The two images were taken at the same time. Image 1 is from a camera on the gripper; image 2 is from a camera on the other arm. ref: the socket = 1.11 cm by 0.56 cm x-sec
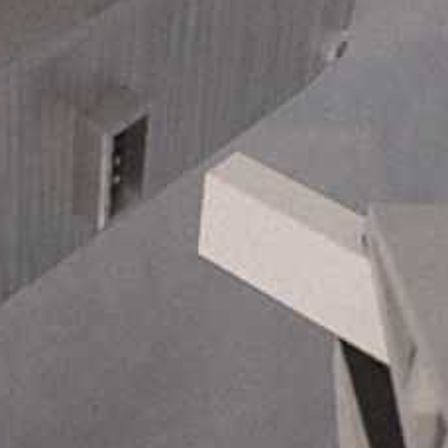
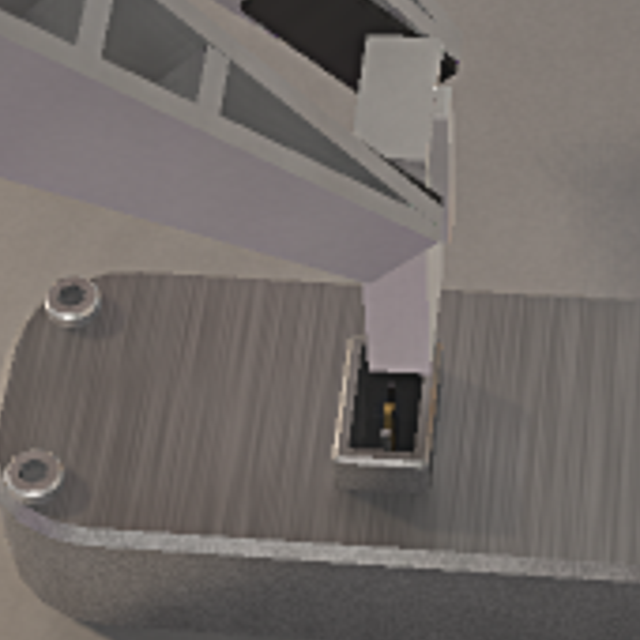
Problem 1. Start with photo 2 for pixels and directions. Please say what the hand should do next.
Shift the gripped plug 1.8 mm to the left. Then guide it straight in.
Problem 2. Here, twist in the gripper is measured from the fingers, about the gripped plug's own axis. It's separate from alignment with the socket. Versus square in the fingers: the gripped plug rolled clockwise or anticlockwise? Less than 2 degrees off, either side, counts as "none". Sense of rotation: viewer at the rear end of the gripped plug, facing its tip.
none
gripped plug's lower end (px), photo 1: (214, 201)
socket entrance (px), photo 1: (128, 167)
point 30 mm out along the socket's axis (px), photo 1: (374, 305)
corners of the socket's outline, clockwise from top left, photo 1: (113, 136), (148, 113), (142, 196), (108, 219)
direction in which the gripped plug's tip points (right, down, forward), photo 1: [-0.71, -0.40, 0.58]
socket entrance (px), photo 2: (387, 397)
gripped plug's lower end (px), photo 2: (405, 323)
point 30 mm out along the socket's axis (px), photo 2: (374, 153)
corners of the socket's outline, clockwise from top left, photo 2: (361, 344), (426, 348), (414, 452), (347, 448)
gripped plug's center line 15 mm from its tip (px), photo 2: (400, 199)
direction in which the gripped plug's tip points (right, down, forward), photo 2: [0.02, 0.52, 0.85]
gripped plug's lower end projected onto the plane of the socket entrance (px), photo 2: (409, 398)
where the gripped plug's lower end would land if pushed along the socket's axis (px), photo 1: (139, 159)
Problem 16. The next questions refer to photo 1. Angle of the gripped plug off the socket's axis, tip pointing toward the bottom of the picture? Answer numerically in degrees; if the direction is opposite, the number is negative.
0
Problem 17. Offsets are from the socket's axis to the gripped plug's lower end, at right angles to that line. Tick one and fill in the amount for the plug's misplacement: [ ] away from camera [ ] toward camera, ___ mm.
Away from camera, 1.3 mm
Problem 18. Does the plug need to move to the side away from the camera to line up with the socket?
No
